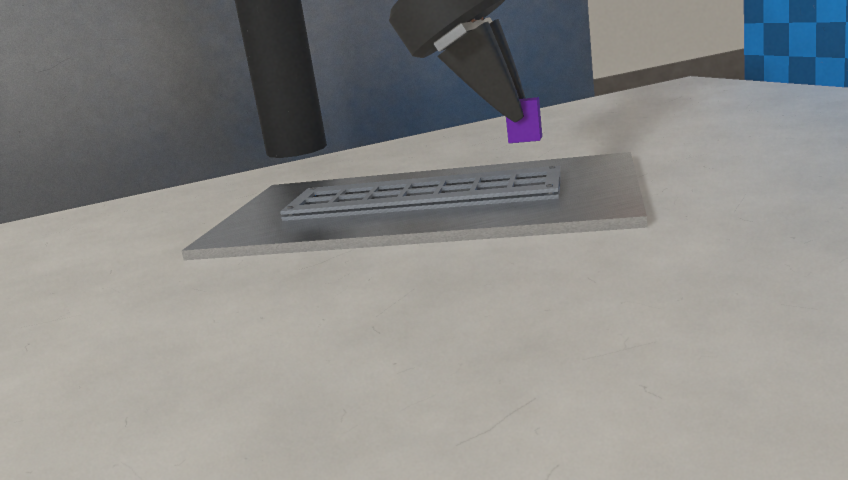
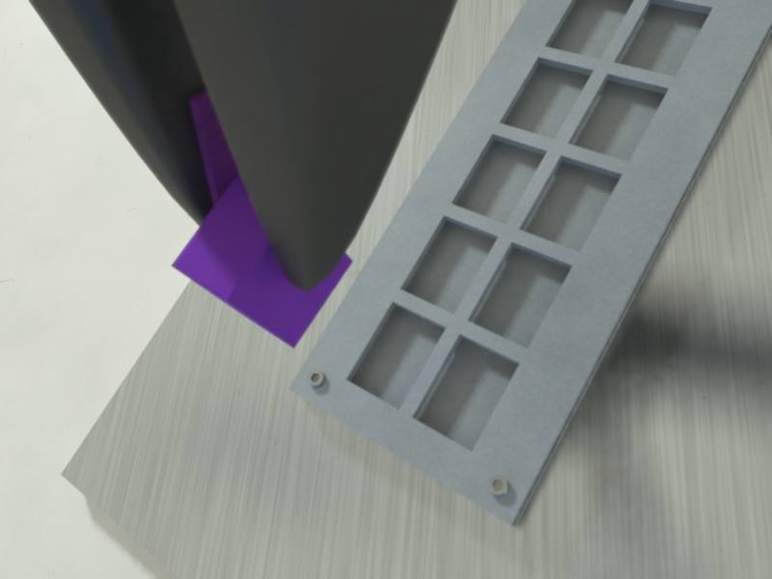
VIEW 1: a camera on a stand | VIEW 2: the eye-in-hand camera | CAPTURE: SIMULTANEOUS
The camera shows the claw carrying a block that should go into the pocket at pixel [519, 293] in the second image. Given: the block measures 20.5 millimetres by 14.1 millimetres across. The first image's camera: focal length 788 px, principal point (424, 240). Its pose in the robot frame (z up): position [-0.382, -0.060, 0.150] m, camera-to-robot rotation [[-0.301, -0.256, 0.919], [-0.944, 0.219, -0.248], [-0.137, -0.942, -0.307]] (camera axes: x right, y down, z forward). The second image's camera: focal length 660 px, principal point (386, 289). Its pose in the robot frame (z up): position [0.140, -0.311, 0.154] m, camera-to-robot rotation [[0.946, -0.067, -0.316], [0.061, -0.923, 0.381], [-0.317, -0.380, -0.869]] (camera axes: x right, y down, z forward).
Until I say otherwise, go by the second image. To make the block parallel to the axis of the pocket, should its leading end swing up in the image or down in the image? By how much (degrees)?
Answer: Down, 1 degree

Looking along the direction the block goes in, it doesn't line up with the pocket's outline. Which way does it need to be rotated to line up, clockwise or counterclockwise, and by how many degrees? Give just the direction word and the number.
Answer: counterclockwise 3

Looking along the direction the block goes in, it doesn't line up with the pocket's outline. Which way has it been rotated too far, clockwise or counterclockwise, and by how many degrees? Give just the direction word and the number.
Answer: clockwise 3

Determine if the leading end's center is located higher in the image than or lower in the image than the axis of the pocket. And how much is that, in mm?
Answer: Lower, 6 mm

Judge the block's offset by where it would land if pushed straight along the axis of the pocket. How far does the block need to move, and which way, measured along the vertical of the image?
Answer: 6 mm toward the top

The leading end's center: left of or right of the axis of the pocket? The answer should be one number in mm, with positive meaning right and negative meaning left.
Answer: -40
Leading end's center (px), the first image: (525, 140)
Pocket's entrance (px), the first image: (494, 178)
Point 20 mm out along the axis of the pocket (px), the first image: (491, 150)
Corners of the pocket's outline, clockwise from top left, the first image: (480, 177), (511, 174), (509, 180), (478, 182)
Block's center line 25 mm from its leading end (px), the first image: (521, 101)
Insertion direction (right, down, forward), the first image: [0.14, 0.94, 0.31]
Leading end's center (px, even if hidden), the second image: (298, 289)
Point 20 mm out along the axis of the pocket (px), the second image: (505, 255)
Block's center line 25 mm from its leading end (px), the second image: (237, 234)
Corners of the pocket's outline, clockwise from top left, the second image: (511, 241), (572, 265), (527, 348), (467, 320)
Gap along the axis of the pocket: 31 mm
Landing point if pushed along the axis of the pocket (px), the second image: (354, 338)
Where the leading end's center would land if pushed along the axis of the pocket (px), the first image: (530, 186)
